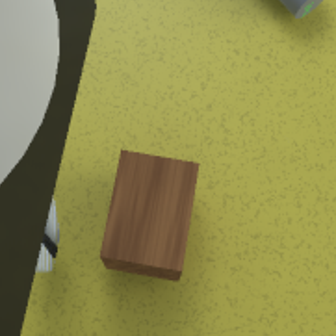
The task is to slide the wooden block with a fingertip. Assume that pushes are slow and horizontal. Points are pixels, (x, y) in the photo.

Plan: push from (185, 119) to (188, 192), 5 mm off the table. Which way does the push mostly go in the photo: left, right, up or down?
down

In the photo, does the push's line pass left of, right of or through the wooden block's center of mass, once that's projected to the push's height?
Right of it

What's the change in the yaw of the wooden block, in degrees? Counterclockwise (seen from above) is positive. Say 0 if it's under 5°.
-21
